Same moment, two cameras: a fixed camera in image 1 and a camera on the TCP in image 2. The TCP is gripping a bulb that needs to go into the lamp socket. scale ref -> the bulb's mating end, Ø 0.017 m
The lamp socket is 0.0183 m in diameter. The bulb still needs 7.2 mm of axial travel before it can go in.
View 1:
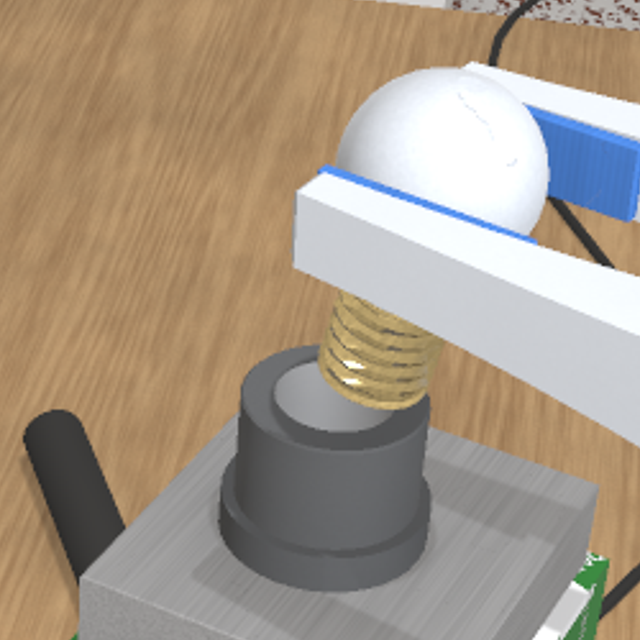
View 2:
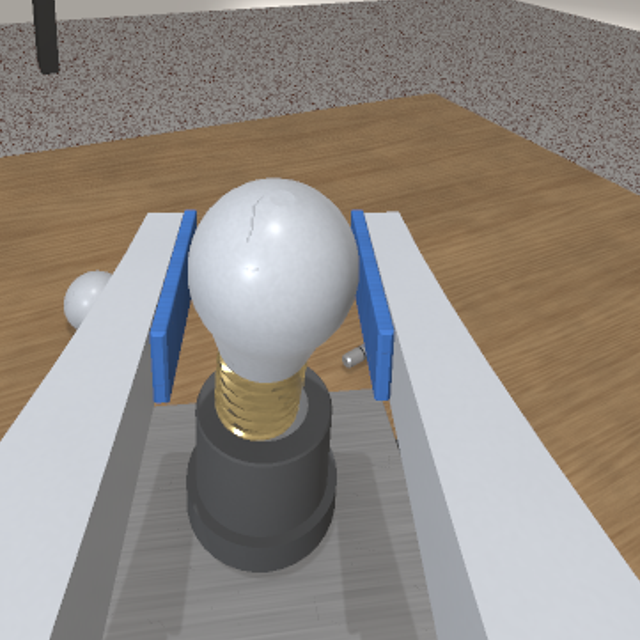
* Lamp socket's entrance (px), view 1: (335, 395)
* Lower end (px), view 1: (371, 376)
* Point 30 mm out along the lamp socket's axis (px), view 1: (353, 222)
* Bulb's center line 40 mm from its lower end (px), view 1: (450, 146)
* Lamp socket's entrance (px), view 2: (264, 402)
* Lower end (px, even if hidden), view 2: (256, 400)
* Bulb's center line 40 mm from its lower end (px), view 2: (276, 244)
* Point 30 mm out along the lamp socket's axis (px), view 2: (268, 279)
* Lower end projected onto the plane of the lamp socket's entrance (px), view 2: (256, 429)
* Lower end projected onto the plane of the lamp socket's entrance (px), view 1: (366, 416)

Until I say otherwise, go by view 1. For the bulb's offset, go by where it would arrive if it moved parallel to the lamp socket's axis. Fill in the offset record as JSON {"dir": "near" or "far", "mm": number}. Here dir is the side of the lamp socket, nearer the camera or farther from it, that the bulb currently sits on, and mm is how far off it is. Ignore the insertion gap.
{"dir": "near", "mm": 4.4}

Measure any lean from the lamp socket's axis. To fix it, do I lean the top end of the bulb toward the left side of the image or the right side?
Left side

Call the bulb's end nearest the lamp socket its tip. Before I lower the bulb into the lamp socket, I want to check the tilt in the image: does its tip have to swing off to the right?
Yes

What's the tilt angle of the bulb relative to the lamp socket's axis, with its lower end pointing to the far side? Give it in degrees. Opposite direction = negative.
1.4

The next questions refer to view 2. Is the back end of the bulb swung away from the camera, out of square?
No

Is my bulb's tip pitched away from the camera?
Yes.
